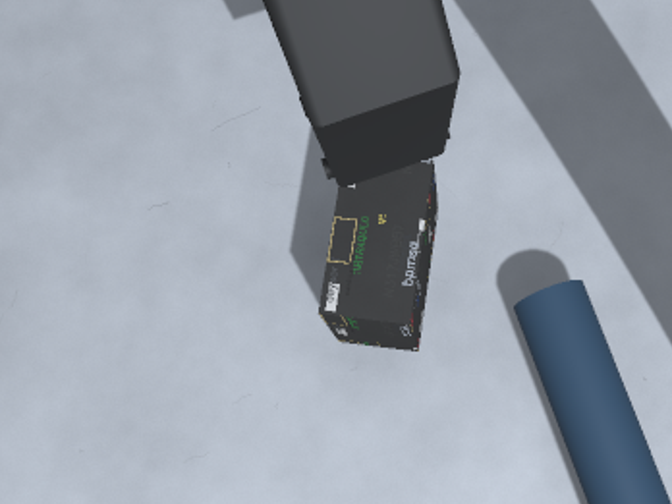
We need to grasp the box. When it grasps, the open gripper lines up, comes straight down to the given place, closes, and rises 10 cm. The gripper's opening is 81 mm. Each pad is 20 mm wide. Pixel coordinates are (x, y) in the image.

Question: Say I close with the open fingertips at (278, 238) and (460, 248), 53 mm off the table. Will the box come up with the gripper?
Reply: Yes
